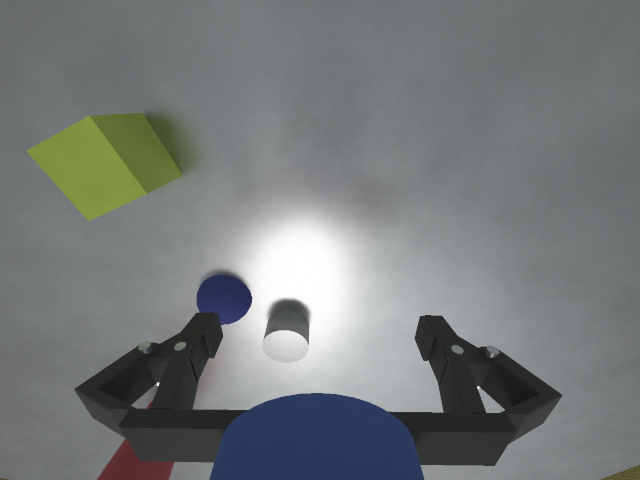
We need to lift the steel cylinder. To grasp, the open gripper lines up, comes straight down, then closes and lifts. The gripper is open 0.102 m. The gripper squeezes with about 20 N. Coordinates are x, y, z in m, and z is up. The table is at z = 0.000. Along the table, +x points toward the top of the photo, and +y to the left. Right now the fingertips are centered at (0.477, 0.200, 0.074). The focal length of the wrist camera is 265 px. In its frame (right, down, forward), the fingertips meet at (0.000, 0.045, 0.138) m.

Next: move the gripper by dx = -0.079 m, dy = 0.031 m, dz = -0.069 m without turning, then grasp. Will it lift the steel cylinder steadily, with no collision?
Yes.
